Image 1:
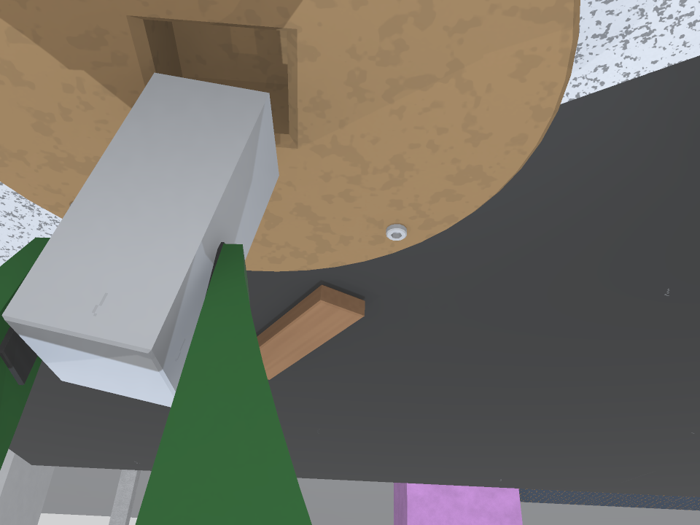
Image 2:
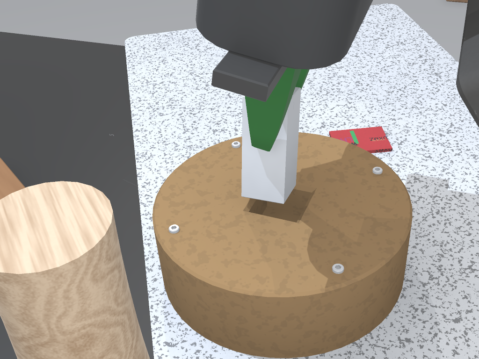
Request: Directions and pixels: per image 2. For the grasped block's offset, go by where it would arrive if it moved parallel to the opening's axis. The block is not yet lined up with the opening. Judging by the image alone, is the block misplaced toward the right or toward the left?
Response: Toward the left

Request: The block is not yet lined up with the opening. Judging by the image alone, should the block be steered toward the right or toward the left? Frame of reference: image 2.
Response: Toward the right

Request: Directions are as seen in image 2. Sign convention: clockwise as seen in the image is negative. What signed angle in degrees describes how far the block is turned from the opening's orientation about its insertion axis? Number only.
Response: 3

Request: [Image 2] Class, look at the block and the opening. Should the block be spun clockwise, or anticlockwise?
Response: clockwise

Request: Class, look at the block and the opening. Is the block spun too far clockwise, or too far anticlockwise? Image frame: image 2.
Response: anticlockwise

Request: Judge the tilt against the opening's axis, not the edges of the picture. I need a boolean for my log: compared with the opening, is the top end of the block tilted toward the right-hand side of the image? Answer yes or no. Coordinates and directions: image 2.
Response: yes

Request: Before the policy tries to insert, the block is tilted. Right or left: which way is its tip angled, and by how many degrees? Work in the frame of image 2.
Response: Left, 3 degrees

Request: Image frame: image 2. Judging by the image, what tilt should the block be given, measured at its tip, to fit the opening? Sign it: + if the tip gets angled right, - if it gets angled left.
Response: 3°

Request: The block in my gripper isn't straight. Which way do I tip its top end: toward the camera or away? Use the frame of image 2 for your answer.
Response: Toward the camera.

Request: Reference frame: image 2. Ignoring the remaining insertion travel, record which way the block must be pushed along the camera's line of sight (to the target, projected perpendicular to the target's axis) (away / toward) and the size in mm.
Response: Toward, 1.9 mm

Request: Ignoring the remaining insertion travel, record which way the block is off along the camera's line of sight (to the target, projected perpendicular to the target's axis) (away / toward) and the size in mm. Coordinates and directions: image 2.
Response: Away, 1.9 mm

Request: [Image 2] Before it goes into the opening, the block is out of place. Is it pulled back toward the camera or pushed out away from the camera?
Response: Pushed out
